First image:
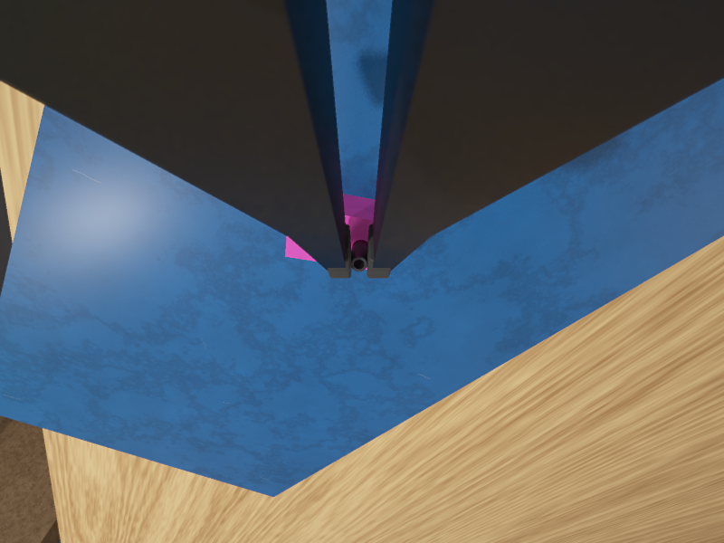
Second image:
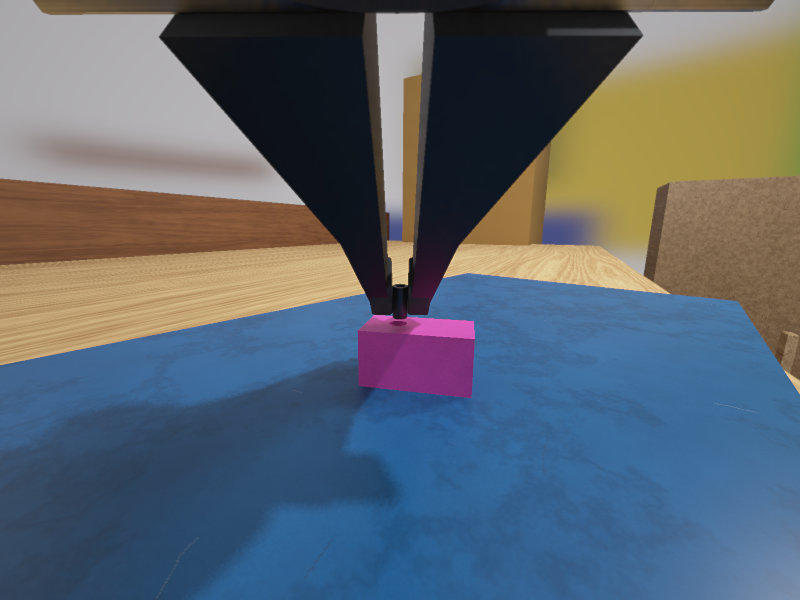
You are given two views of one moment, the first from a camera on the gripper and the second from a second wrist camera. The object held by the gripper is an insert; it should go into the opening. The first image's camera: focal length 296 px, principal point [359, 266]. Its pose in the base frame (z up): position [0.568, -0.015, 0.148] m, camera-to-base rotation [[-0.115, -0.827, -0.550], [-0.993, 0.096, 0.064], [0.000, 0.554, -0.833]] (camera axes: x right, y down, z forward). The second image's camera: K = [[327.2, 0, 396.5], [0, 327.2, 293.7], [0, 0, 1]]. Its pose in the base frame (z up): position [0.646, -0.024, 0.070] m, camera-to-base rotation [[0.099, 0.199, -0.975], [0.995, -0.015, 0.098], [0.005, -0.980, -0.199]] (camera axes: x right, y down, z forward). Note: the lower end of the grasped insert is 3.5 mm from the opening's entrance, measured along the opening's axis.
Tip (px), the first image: [359, 249]
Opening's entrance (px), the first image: [361, 247]
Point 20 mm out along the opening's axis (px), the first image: [361, 271]
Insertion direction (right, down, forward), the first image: [0.00, -0.55, 0.83]
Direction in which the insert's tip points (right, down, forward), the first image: [0.01, -0.46, 0.89]
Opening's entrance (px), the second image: [398, 323]
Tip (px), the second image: [399, 316]
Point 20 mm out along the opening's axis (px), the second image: [398, 281]
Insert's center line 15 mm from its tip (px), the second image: [400, 285]
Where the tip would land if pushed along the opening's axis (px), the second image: [399, 323]
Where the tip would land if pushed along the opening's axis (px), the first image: [359, 245]
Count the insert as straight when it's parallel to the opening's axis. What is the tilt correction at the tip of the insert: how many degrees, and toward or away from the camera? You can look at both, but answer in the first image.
6° toward the camera
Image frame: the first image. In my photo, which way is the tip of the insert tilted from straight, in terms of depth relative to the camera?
Away from the camera
